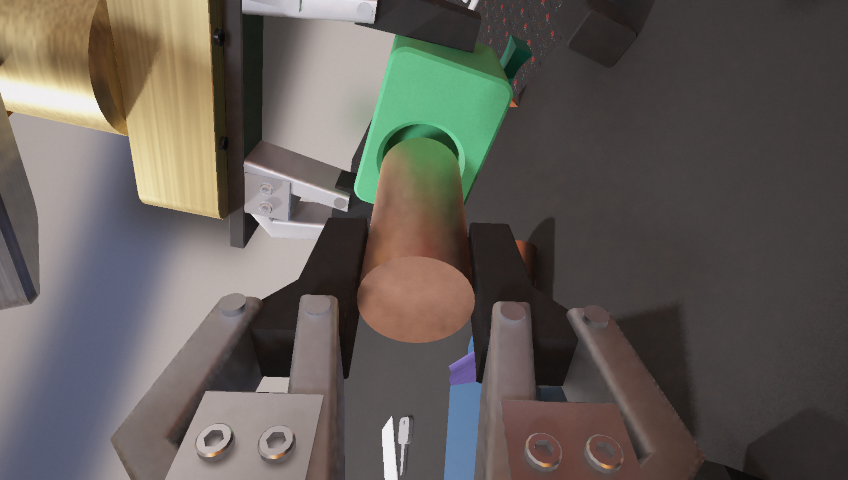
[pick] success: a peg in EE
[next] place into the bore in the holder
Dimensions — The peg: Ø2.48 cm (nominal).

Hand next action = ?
It's lined up and straight, so slide it straight in.
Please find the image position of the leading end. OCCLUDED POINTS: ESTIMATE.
(420, 174)
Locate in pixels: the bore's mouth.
(420, 163)
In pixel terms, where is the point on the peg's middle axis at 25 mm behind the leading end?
(418, 219)
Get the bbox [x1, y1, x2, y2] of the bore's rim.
[382, 126, 459, 196]
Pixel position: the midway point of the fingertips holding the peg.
(417, 242)
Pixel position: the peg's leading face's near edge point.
(421, 137)
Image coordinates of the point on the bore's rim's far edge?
(419, 196)
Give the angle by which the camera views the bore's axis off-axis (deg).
26
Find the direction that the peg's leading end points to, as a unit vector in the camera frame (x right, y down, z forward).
[0.01, -0.59, 0.81]
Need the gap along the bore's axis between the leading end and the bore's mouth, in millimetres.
8.1
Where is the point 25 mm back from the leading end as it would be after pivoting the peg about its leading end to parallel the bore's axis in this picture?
(418, 219)
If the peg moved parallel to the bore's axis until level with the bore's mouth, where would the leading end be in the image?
(420, 163)
